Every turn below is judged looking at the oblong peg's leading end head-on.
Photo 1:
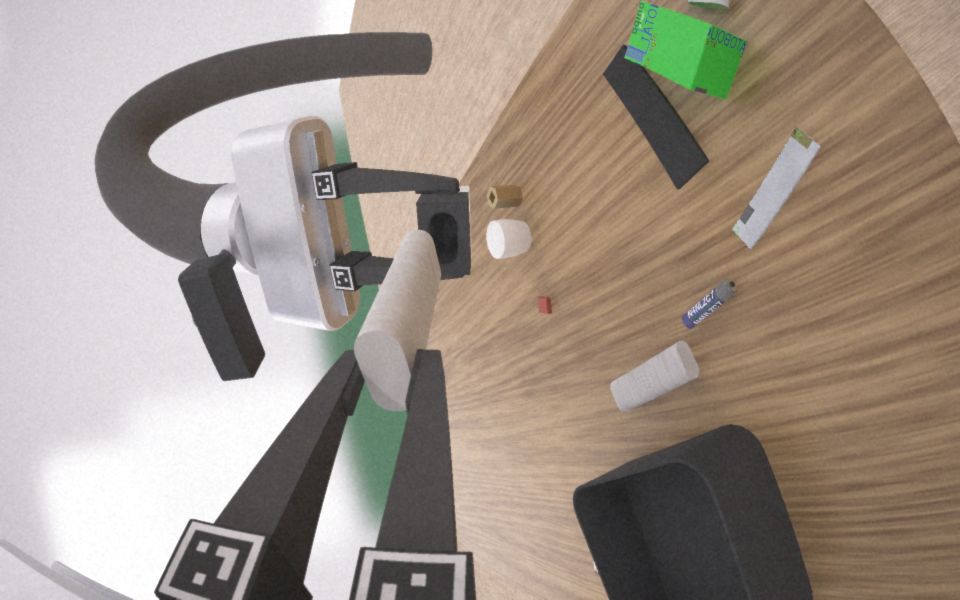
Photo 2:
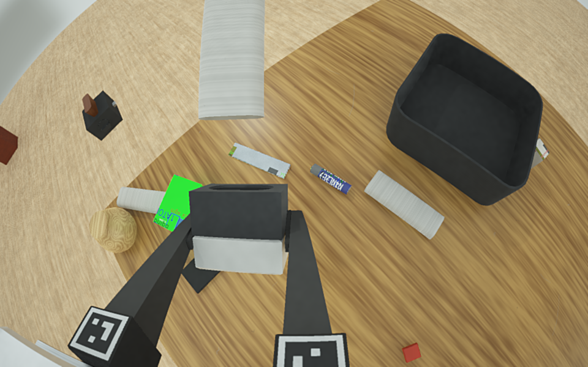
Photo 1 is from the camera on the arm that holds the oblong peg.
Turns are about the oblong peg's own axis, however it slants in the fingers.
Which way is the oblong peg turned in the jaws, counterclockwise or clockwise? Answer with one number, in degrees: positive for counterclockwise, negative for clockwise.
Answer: -9.0

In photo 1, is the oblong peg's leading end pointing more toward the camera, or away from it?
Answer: Away
